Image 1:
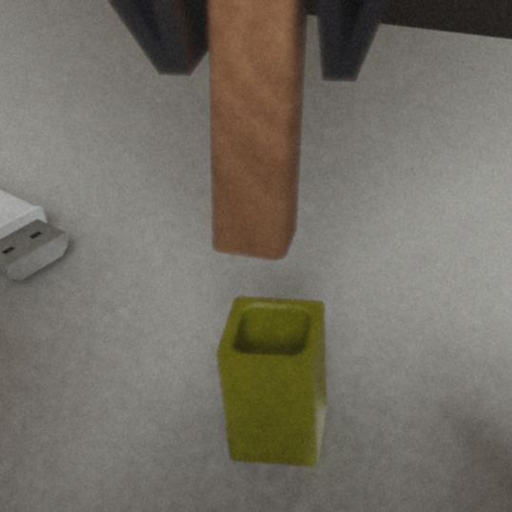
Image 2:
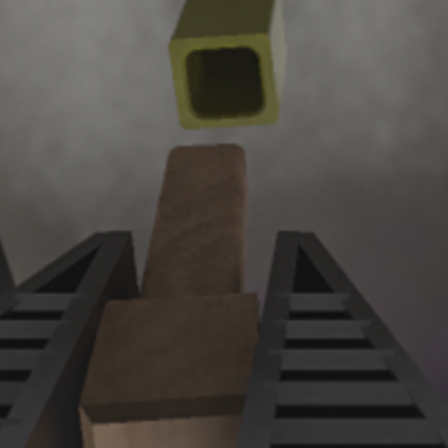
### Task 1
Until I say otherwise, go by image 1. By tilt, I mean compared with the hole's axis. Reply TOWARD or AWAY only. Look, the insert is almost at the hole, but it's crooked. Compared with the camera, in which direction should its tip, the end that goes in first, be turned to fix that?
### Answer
AWAY
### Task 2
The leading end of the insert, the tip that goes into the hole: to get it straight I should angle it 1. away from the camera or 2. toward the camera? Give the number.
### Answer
1
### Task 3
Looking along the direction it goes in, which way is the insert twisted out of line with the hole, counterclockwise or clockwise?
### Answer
It's twisted 3° clockwise out of line.
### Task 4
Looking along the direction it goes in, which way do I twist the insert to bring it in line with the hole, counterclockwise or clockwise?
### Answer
Twist it 3° counterclockwise.
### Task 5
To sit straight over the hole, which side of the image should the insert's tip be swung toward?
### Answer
Right
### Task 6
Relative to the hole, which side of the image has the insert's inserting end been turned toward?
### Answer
Left
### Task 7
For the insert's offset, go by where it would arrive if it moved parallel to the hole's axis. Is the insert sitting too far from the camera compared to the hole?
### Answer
No
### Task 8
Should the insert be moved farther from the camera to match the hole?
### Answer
Yes
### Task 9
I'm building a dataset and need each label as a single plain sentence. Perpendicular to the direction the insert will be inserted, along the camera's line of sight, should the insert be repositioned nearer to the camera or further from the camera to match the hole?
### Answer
It should be repositioned further from the camera.
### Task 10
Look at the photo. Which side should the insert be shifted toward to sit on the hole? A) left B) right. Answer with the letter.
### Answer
B
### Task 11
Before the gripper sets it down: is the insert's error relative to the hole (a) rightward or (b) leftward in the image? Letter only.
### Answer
b
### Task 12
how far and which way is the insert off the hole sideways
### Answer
1.2 mm left
